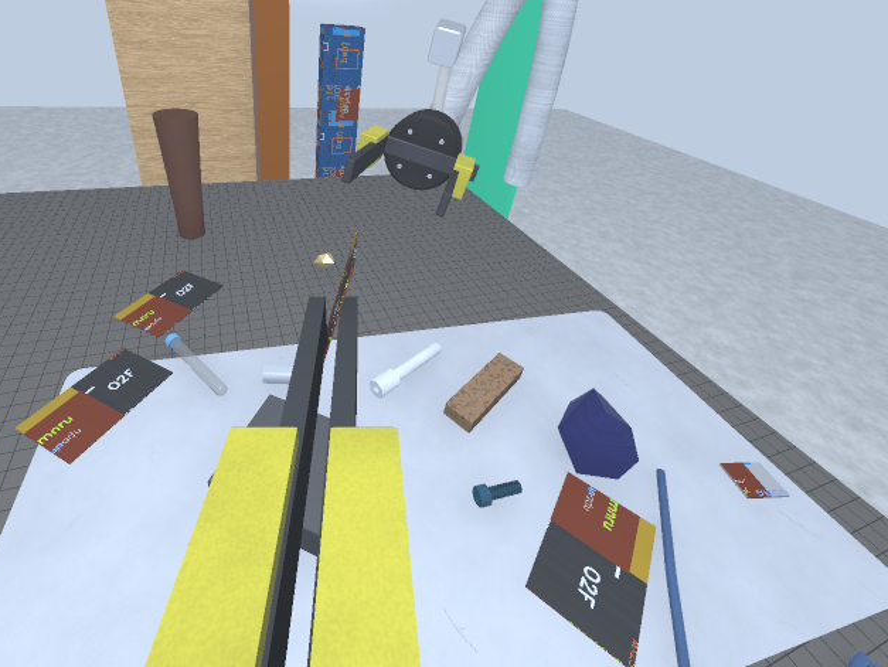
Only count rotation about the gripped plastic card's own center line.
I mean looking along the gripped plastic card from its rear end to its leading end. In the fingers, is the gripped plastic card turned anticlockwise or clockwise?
Clockwise
